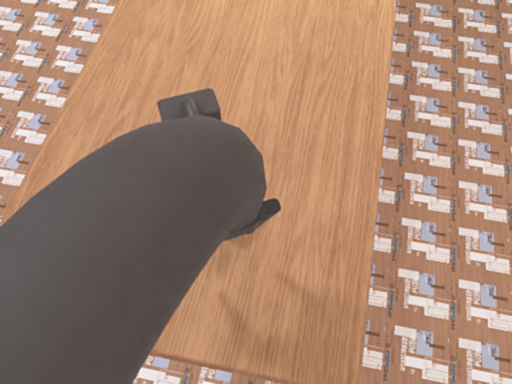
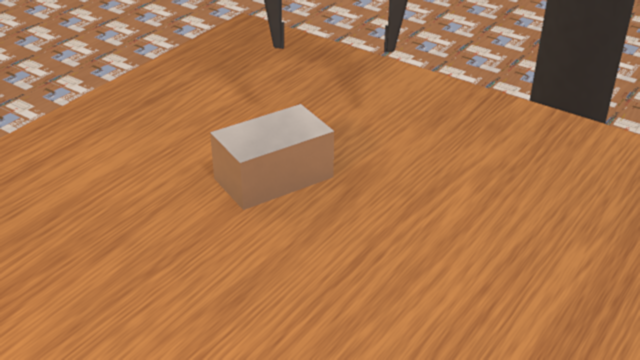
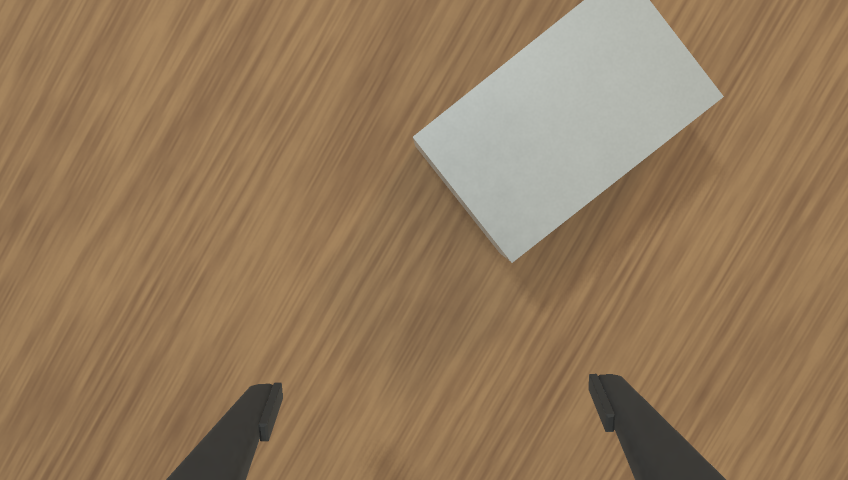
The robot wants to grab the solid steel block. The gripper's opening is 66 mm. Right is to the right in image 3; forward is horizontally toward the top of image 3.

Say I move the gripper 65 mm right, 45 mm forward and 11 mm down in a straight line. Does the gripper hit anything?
No
